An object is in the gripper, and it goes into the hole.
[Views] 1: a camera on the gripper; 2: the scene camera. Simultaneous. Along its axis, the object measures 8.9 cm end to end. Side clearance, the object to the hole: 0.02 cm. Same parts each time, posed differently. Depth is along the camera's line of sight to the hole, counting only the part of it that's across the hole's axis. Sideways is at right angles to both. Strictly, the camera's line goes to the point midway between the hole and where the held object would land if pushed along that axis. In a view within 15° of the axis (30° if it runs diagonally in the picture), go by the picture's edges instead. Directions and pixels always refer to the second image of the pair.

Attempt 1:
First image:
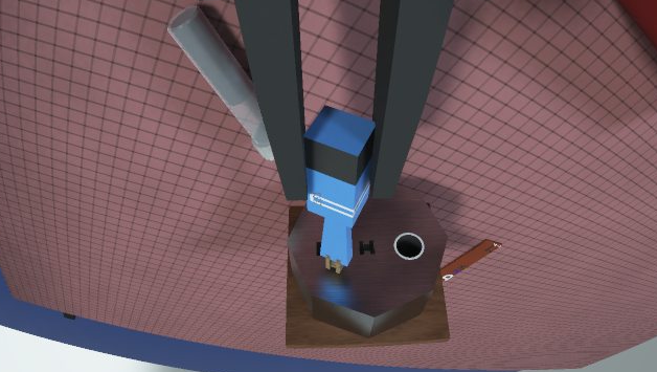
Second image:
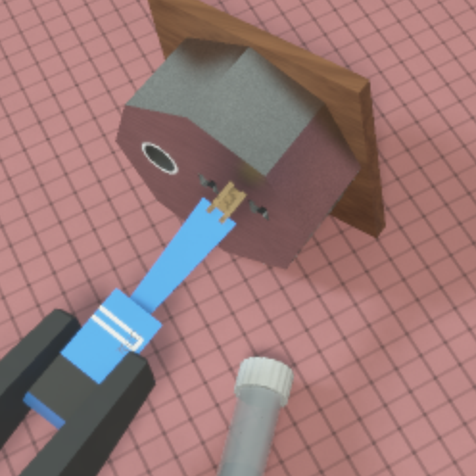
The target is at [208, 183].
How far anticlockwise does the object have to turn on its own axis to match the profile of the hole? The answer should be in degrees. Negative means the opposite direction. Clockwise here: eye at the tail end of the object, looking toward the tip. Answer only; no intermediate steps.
+27

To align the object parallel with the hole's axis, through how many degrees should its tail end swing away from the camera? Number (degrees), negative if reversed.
0

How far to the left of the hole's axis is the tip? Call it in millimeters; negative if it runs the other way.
-8

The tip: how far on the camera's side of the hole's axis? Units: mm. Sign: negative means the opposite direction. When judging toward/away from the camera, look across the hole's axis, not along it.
+16

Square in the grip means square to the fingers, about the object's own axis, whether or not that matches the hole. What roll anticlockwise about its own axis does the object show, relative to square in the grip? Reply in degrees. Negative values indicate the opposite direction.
-27

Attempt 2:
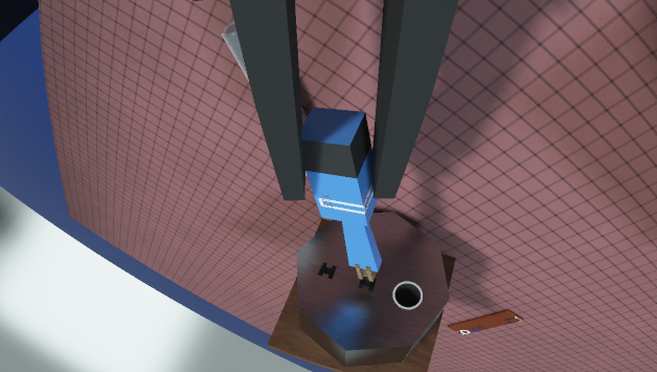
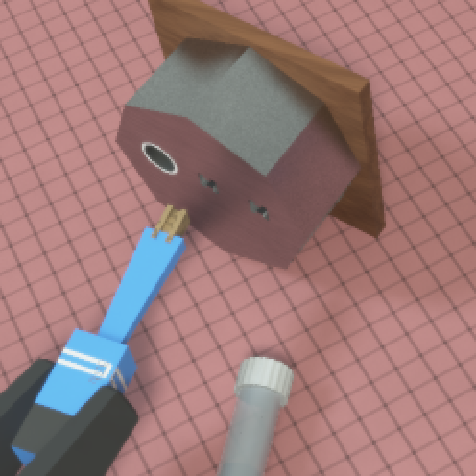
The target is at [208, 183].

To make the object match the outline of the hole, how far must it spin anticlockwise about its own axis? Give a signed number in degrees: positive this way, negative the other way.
+1

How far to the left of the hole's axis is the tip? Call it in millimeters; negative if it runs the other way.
+1

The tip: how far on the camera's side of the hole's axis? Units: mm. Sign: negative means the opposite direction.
+2

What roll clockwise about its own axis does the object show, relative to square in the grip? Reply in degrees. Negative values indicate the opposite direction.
+22

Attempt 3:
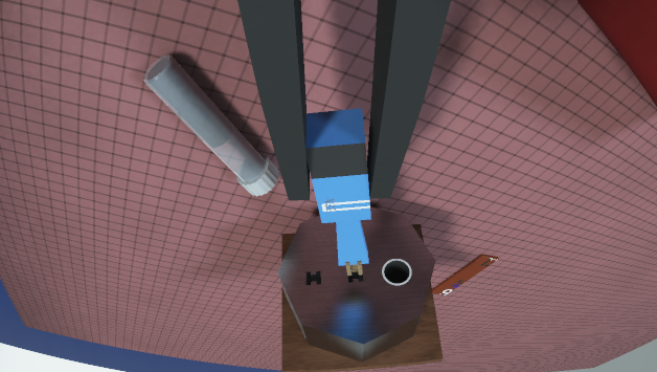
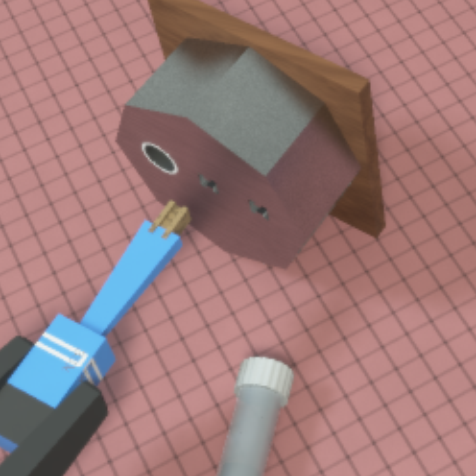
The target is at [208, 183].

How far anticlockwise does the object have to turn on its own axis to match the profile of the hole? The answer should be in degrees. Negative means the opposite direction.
+2

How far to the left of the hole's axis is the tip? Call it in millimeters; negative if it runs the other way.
+1

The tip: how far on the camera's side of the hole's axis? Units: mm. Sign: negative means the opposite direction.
+3

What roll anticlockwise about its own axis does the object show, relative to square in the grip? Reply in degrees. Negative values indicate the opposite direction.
0

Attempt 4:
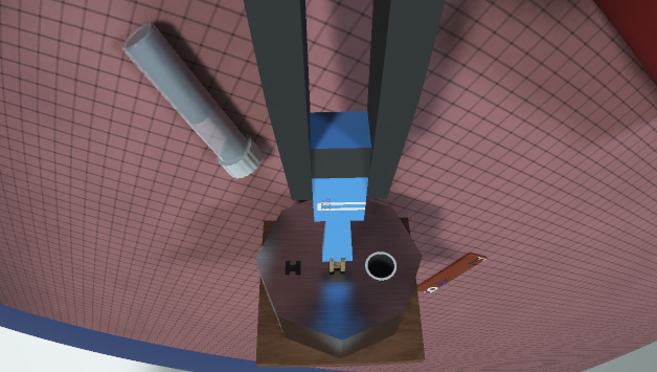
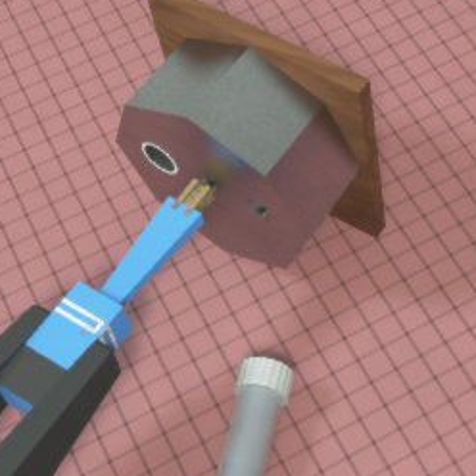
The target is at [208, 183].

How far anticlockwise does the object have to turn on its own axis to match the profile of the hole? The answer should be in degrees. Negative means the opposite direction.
0

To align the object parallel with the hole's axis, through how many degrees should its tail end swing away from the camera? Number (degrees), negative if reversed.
0

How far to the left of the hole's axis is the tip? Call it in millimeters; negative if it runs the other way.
0

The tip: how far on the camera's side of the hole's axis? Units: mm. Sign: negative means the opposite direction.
0

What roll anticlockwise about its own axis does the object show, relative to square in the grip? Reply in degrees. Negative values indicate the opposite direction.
0

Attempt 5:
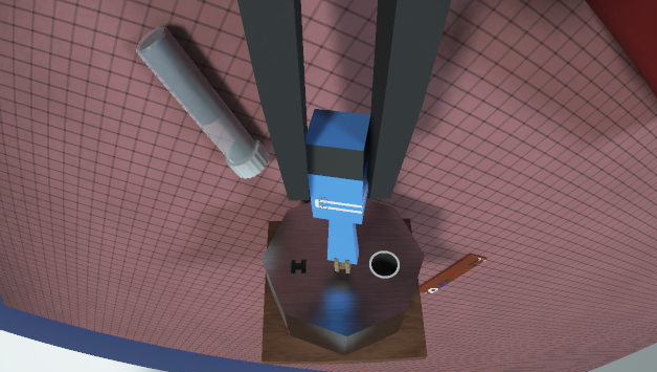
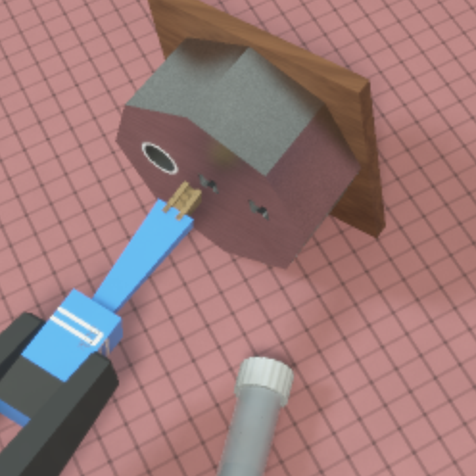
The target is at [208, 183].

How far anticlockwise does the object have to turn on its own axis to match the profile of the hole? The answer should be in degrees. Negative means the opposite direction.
+13

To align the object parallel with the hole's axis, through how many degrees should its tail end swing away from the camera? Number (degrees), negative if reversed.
+1

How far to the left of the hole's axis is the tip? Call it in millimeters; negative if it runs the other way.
+2

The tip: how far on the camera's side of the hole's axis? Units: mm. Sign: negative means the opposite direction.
+3

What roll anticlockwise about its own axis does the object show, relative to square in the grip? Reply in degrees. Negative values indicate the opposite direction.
-13
